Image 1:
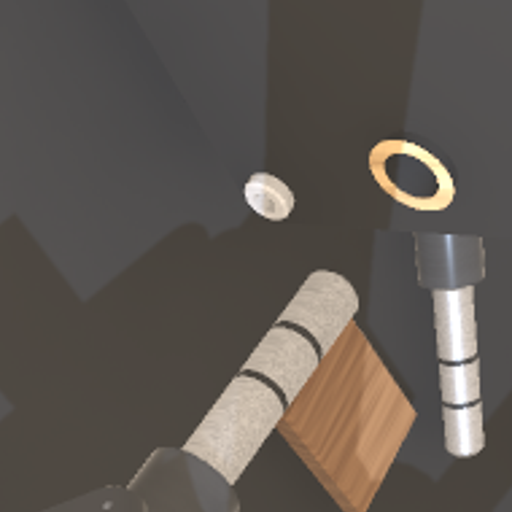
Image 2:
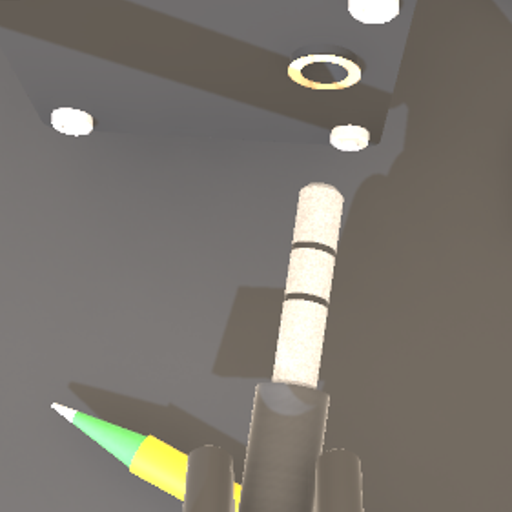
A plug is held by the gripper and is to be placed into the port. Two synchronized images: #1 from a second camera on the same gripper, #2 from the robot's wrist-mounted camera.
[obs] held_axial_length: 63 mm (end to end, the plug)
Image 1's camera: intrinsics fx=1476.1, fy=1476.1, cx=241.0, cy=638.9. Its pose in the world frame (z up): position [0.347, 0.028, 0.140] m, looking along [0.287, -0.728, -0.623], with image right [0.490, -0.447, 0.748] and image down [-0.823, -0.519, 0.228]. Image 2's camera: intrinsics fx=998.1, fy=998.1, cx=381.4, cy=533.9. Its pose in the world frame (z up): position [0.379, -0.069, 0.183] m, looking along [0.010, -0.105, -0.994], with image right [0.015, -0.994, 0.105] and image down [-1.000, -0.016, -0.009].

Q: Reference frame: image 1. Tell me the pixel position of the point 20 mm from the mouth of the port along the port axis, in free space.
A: (327, 310)
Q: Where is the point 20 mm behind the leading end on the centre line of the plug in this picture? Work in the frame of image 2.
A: (303, 323)
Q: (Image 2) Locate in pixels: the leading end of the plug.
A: (322, 189)
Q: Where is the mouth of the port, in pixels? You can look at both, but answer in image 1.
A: (411, 176)
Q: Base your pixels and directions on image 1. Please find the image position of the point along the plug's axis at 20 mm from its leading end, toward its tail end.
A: (244, 415)
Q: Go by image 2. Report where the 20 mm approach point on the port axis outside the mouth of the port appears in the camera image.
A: (322, 210)
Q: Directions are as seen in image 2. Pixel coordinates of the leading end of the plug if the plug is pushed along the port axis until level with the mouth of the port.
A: (324, 74)
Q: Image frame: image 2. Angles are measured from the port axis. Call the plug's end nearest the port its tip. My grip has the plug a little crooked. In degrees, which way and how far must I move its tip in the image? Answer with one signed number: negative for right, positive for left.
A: 7°
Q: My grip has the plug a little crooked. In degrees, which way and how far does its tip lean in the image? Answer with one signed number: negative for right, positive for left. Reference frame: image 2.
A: -7°
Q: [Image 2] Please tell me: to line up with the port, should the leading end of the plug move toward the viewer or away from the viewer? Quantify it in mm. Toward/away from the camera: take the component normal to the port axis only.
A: 1 mm toward
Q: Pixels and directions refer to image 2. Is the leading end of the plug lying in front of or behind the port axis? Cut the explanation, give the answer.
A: behind
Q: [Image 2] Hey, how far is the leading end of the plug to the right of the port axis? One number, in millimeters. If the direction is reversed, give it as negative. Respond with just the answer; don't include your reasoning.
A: 0
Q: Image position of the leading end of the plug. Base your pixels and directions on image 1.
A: (337, 287)
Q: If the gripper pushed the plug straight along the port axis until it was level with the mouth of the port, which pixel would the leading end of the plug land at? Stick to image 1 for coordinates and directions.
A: (406, 175)
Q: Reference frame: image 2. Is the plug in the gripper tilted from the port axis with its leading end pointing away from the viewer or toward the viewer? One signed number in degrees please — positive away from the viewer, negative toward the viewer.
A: 3
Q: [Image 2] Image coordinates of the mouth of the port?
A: (324, 72)
